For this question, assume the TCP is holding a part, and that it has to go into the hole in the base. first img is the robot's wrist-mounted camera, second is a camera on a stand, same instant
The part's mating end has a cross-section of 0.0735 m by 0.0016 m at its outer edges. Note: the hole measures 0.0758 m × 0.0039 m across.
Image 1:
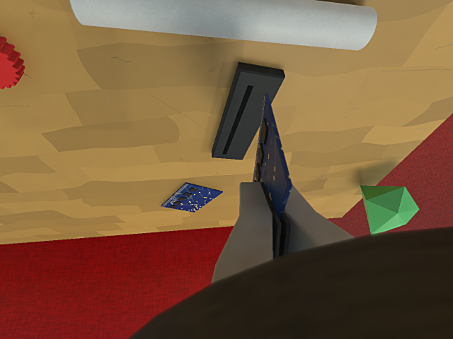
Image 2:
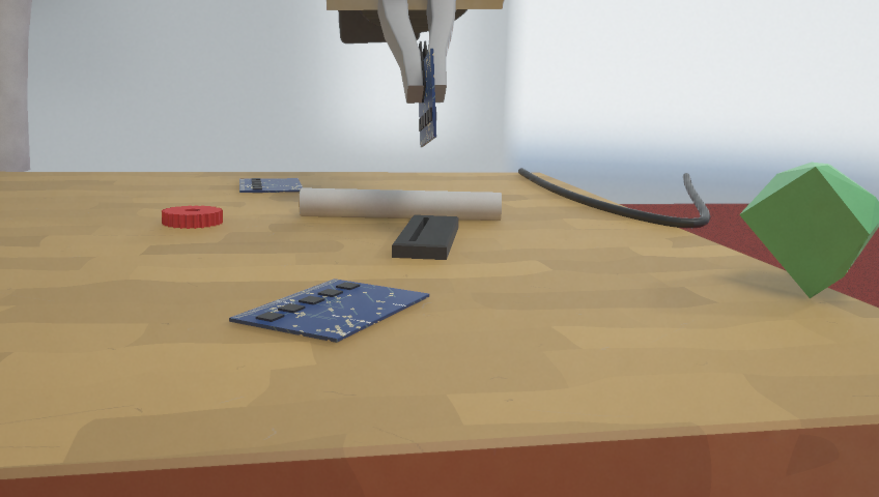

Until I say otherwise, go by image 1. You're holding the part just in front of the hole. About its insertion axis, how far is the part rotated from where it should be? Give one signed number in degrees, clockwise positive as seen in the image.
-13°
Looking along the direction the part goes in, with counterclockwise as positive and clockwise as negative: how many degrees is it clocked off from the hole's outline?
13°
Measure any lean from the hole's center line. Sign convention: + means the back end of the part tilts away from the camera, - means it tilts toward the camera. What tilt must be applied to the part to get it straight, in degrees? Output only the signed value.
+10
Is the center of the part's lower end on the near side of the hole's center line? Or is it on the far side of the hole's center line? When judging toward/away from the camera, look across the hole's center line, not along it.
Near side
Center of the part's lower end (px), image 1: [257, 153]
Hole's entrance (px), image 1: [235, 125]
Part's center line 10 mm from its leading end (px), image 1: [259, 167]
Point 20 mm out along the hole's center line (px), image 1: [237, 147]
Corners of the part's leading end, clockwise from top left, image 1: [263, 96], [267, 96], [253, 191], [251, 191]
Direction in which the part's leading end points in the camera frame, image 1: [-0.03, -0.75, 0.66]
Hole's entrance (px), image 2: [420, 228]
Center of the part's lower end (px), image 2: [427, 142]
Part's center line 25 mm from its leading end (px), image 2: [426, 101]
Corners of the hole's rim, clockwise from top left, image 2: [423, 217], [429, 217], [415, 241], [408, 241]
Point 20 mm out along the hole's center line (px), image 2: [420, 194]
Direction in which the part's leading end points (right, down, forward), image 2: [0.04, 1.00, 0.04]
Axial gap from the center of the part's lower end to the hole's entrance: 47.7 mm
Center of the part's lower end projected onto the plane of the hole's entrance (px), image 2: [426, 219]
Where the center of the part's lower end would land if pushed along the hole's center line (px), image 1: [247, 94]
